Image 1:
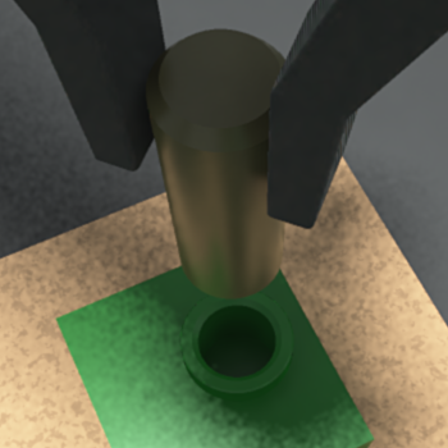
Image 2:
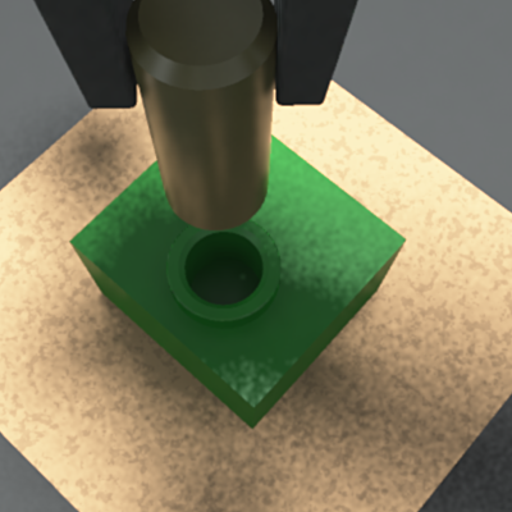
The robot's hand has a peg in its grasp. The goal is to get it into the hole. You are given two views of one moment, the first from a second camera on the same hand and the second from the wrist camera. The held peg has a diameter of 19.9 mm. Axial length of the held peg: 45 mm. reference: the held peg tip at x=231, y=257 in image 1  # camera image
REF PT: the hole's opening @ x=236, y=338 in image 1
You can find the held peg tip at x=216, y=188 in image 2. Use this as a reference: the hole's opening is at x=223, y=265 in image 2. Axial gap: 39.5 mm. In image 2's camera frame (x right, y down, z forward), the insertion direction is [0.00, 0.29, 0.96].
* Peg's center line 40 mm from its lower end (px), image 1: x=222, y=104
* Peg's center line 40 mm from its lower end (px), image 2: x=203, y=40
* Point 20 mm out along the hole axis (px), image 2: x=220, y=231
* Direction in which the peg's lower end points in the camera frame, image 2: [0.00, 0.29, 0.96]
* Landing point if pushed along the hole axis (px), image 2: x=223, y=265
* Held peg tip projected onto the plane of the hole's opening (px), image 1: x=237, y=338

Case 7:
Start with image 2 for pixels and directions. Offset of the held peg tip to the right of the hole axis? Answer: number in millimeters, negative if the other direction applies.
0.0

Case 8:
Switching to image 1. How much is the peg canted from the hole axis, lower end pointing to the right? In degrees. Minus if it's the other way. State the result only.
0
